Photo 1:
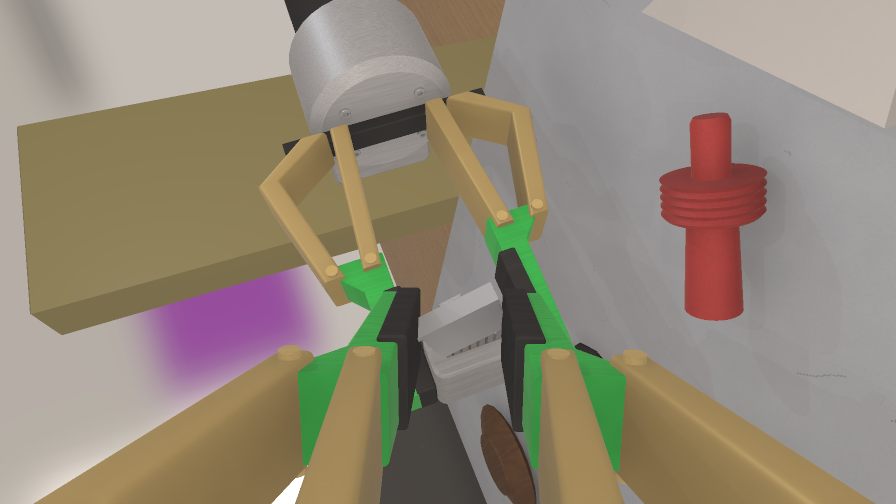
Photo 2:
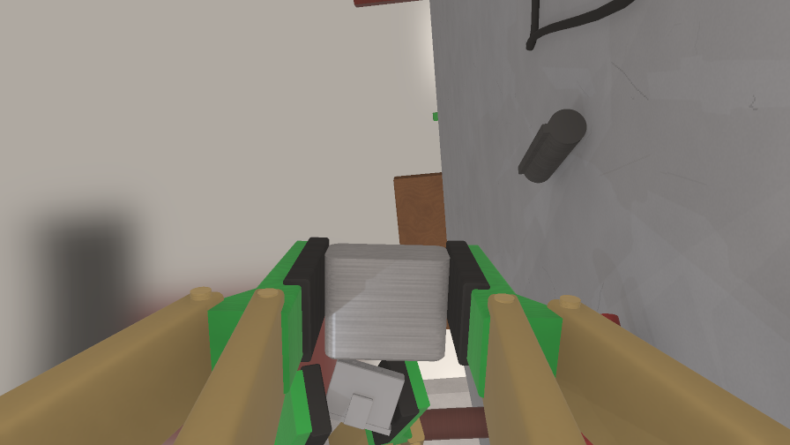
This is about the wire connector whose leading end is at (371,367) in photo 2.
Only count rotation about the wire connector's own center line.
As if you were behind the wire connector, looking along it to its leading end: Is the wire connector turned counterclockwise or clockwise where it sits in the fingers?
counterclockwise
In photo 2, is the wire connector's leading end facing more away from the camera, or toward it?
toward
